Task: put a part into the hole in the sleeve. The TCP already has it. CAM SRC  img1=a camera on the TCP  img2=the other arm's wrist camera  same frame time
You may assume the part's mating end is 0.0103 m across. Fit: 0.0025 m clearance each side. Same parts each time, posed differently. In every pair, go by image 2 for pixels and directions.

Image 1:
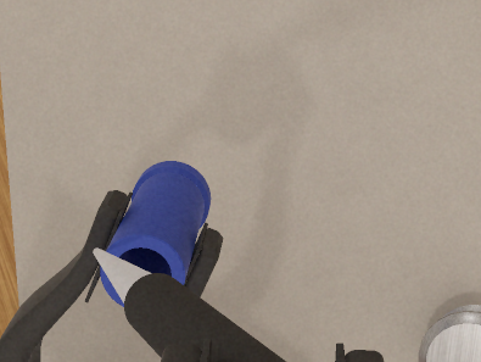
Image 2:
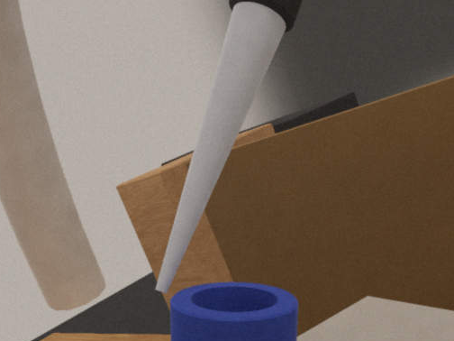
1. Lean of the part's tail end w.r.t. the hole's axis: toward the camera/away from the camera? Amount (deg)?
away, 18 degrees
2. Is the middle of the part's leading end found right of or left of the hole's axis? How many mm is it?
left, 13 mm
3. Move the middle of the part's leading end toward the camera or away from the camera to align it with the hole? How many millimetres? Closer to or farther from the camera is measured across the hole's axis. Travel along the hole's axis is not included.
toward, 2 mm
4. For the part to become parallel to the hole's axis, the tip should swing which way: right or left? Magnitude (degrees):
right, 20 degrees
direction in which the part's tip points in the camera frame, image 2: [-0.33, 0.94, -0.10]
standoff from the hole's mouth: 1 mm

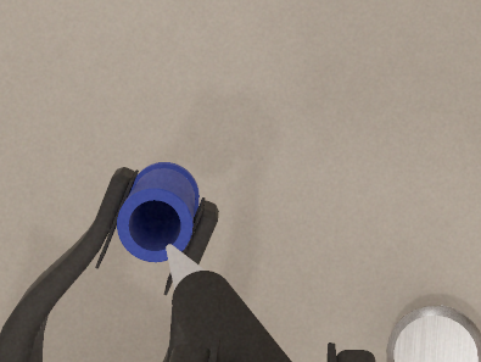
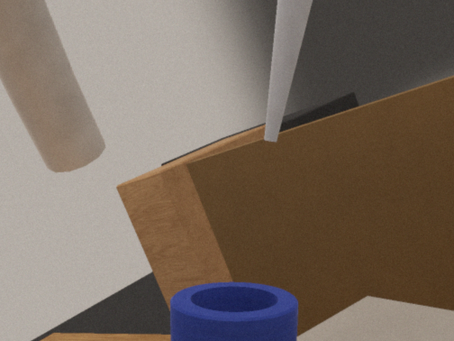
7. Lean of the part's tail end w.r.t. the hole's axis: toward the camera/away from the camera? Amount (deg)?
away, 4 degrees
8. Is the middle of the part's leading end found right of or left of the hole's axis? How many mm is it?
right, 6 mm
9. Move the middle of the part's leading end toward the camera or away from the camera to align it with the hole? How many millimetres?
toward, 1 mm
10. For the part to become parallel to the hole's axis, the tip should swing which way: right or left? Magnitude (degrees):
right, 9 degrees
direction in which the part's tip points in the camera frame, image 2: [-0.17, 0.97, 0.18]
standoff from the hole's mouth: 27 mm

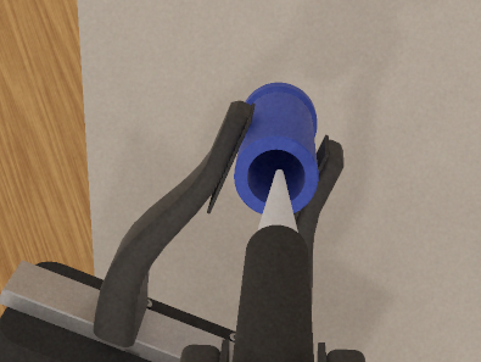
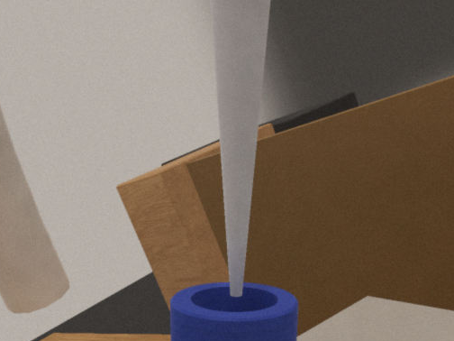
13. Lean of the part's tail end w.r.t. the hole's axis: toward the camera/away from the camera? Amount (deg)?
0 degrees
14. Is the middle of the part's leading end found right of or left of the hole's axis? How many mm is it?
0 mm
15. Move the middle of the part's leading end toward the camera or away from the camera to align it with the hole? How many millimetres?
toward, 2 mm
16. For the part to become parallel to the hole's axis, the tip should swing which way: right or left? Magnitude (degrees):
0 degrees
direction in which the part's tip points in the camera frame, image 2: [-0.02, 0.97, 0.25]
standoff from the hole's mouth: 0 mm

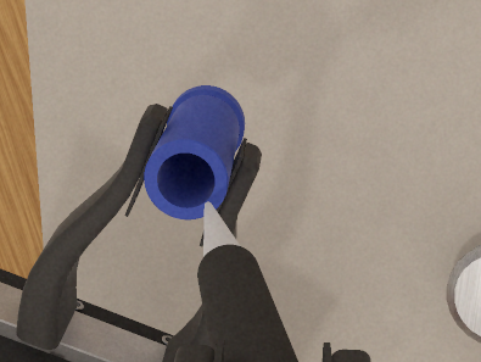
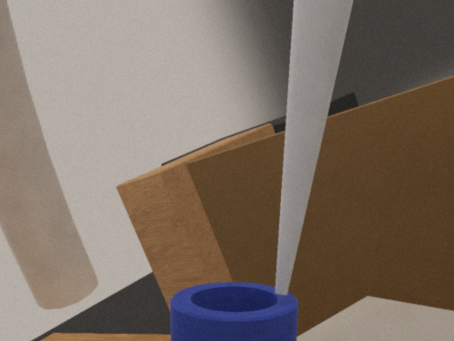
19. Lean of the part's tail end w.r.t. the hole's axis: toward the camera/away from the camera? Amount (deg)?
away, 8 degrees
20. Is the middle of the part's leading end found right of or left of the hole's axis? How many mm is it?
right, 8 mm
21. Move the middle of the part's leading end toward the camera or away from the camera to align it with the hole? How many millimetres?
away, 3 mm
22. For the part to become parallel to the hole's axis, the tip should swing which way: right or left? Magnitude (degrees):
right, 7 degrees
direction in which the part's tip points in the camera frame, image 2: [-0.14, 0.99, 0.10]
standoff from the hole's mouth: 2 mm

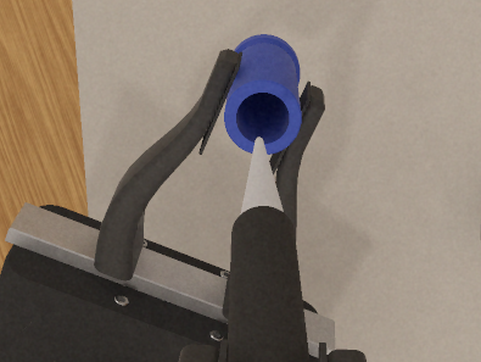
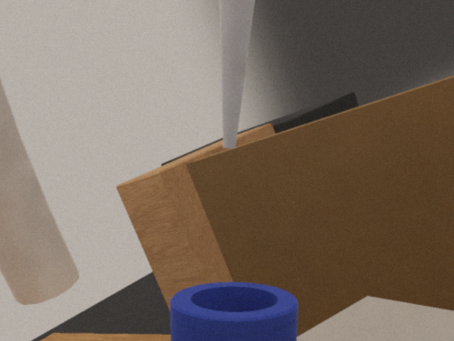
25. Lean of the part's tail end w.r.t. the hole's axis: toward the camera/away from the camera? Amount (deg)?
toward, 2 degrees
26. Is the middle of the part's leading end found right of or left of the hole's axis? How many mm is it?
left, 1 mm
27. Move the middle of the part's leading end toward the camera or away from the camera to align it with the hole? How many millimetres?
toward, 1 mm
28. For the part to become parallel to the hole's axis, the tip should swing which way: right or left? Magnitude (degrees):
right, 2 degrees
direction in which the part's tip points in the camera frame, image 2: [-0.06, 0.96, 0.28]
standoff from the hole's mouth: 26 mm
